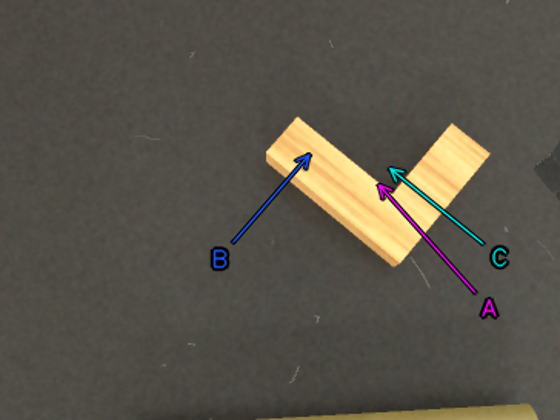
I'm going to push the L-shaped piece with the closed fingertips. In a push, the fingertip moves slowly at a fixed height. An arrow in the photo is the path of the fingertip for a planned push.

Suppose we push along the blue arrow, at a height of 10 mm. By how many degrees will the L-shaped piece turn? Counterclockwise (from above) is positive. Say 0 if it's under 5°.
-17
